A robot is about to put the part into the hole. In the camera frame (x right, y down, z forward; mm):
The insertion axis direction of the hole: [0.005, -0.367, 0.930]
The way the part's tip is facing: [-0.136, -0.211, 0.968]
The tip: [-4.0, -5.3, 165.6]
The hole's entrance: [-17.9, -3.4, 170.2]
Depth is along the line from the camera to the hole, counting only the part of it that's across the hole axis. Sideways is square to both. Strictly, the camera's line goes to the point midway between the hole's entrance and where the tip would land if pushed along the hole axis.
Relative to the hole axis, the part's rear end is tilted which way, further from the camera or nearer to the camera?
Nearer
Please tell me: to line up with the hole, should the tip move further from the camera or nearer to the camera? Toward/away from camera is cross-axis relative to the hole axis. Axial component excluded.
Further
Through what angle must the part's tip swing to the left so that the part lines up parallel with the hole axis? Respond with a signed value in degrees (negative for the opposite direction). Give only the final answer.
-6
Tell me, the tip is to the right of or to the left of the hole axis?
Right
